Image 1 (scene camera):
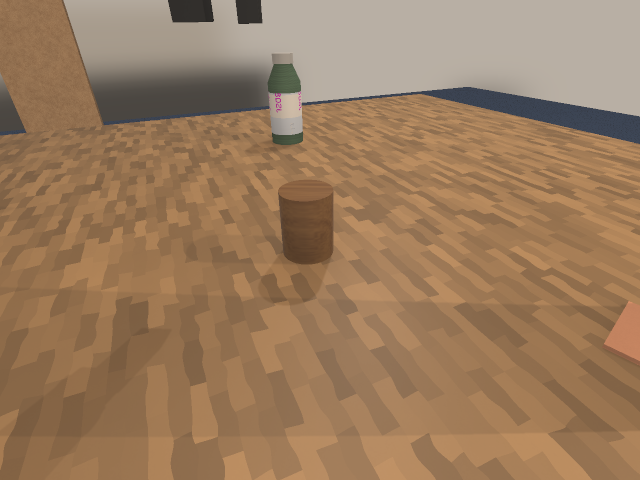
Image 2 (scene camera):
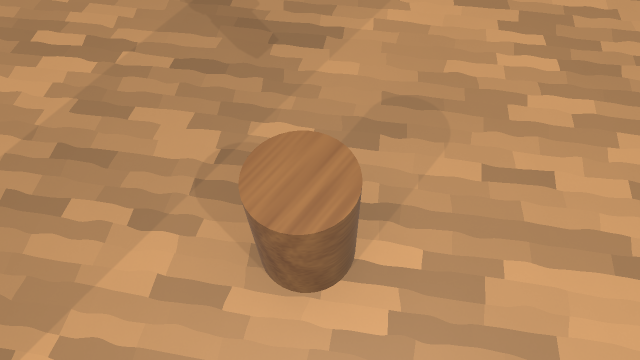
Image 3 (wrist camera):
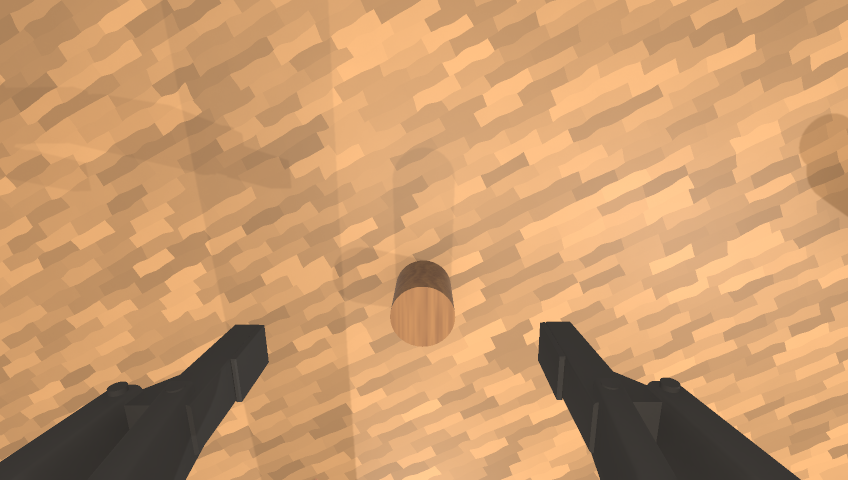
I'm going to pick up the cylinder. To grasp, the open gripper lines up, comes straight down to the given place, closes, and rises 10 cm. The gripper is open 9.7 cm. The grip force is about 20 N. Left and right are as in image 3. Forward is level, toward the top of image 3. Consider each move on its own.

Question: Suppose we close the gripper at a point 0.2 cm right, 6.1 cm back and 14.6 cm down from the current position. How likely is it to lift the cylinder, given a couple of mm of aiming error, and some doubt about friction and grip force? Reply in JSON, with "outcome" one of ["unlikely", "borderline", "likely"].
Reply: {"outcome": "unlikely"}

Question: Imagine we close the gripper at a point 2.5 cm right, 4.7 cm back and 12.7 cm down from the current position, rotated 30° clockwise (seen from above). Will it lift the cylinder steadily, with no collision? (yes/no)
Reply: yes

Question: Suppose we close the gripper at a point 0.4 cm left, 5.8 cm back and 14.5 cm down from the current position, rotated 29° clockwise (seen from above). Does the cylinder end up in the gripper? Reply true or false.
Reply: false

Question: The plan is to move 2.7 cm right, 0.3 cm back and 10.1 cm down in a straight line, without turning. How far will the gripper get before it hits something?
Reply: All the way

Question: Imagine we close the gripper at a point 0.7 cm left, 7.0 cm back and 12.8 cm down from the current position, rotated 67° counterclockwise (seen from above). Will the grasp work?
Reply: No

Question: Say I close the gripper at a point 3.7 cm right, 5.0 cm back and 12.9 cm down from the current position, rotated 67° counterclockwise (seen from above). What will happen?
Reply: The fingers miss it, and close on air.

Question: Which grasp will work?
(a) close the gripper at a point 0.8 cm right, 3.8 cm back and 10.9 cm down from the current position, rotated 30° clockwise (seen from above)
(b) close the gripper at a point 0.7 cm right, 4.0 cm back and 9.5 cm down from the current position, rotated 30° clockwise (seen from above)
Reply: (a)

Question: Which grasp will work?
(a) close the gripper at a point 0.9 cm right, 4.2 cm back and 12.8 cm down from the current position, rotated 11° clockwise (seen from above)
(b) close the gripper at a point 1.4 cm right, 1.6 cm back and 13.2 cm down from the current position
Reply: (a)

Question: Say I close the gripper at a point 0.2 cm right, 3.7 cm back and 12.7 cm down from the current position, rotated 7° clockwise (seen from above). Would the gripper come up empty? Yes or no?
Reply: No
